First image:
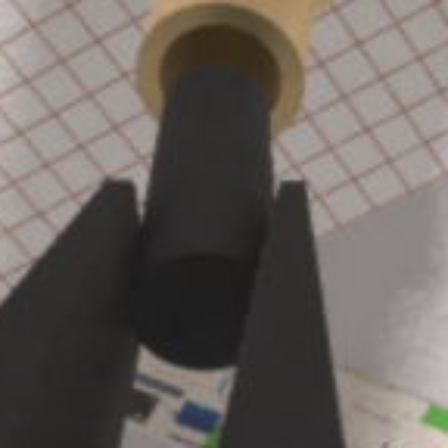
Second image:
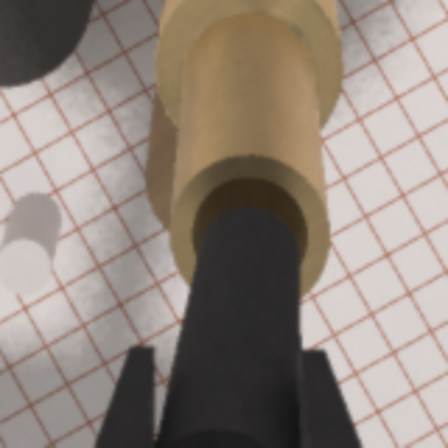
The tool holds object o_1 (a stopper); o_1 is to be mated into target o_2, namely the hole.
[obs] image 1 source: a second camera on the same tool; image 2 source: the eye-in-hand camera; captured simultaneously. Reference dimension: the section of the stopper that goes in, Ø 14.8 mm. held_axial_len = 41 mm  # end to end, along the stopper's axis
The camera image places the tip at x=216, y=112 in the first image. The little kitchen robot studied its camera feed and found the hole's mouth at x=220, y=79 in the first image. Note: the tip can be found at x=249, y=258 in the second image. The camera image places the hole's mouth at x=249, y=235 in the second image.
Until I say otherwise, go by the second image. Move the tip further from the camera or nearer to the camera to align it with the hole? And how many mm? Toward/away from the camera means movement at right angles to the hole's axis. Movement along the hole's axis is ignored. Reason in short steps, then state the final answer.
The second image: tip at x=249, y=258, hole at x=249, y=235
The first image: tip at x=216, y=112, hole at x=220, y=79
Let g be the gap along the axis, d the offset away from the second image's camera, and s the offset to the right in the second image
s ≈ 0.0 mm
In the second image it looks 2.5 mm out along the axis: 0.52 g + 0.85 d = 2.5
In the first image it looks 4.1 mm out along the axis: 0.48 g - 0.85 d + 0.23 s = 4.1
Solving: g = 6.6 mm, d = -1.1 mm
=> 1.1 mm further

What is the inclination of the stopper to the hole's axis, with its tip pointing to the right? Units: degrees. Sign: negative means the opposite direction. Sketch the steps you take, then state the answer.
Tip at x=249, y=258
30 mm back along its center line: x=230, y=428
If it were straight, that would be at x=250, y=435
The difference has a component of 19.5 px to the left
At about 9.25 px/mm, that's 19.5 / 9.25 = 2.1 mm
Its rear end leans asin(2.1 / 30) = 4° that way, so its tip points to the right
=> 4

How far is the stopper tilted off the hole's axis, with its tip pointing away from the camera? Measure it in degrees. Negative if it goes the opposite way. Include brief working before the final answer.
If it were straight, the stopper would be seen about 32° from end-on
It's seen about 31° from end-on
Its rear end leans 32 - 31 = 1° nearer to the camera, so its tip points further from the camera
=> 1

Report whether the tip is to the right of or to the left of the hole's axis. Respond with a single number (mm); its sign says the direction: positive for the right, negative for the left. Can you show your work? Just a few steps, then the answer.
Tip at x=249, y=258, hole at x=249, y=235
Gap along the axis ≈ 6.6 mm
Pushed straight in, it lands at x=249, y=227
Its miss has a component of 0.2 px to the left
Scale that way ≈ 7.41 px/mm
Offset = 0.2 / 7.41 = 0.0 mm
=> 0.0
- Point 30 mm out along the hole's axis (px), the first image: x=194, y=206
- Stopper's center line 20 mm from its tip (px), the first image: x=211, y=200
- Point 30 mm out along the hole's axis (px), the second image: x=250, y=400
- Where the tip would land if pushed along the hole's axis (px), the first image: x=221, y=87
